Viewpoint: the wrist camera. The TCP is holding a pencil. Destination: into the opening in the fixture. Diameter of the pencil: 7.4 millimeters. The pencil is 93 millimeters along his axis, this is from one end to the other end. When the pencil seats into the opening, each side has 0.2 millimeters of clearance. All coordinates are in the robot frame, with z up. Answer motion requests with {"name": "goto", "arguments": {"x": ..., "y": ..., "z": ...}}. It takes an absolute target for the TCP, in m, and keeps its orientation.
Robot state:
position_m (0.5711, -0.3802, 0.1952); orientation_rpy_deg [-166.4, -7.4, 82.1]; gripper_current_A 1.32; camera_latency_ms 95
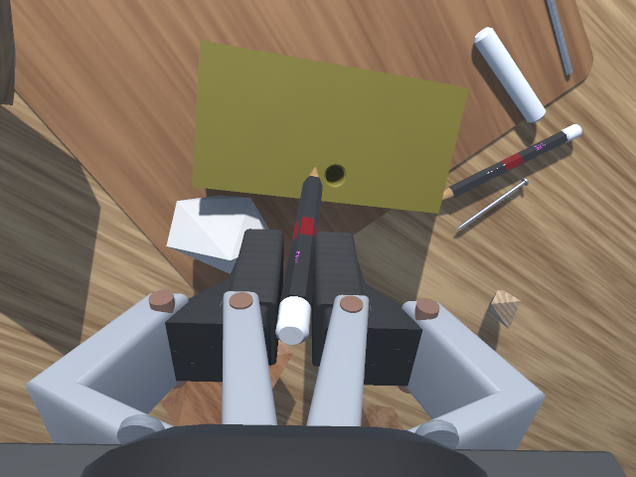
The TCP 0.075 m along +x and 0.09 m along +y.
{"name": "goto", "arguments": {"x": 0.6461, "y": -0.2902, "z": 0.1952}}

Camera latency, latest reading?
95 ms
